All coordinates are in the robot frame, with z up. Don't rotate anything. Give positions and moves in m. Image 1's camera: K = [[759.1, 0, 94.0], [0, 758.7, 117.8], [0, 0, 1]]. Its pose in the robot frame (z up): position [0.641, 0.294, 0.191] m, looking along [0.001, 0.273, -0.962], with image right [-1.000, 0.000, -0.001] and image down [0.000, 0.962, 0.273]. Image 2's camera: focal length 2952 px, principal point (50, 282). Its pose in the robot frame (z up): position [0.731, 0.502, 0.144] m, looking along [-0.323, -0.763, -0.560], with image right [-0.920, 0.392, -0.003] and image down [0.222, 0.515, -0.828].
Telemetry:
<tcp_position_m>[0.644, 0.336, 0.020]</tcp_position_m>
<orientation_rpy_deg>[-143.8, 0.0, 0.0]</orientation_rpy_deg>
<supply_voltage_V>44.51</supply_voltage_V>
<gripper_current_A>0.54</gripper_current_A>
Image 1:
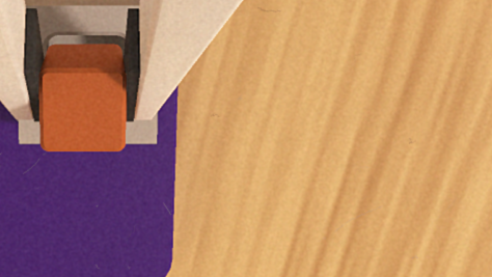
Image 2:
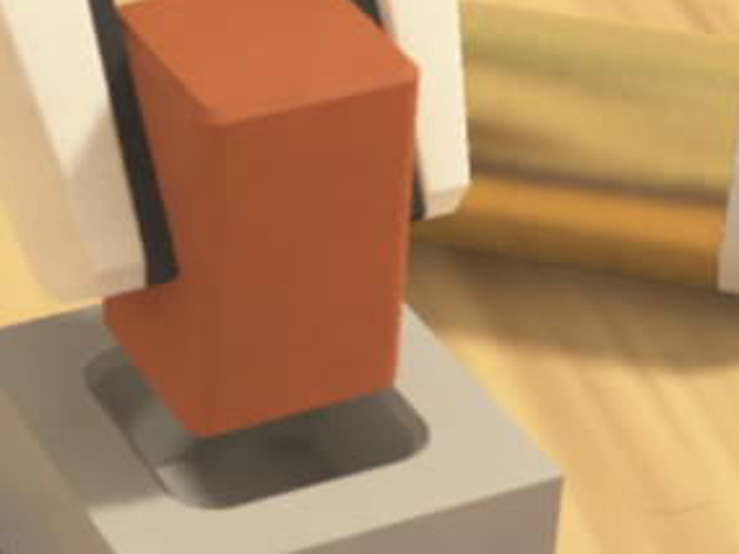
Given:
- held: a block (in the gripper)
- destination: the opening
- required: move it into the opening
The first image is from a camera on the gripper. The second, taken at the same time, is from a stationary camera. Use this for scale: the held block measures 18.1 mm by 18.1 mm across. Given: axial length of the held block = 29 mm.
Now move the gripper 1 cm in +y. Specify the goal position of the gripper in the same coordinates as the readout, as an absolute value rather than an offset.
[0.644, 0.346, 0.020]
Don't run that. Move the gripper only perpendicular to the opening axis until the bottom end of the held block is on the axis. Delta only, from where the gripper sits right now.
[-0.001, 0.000, 0.000]
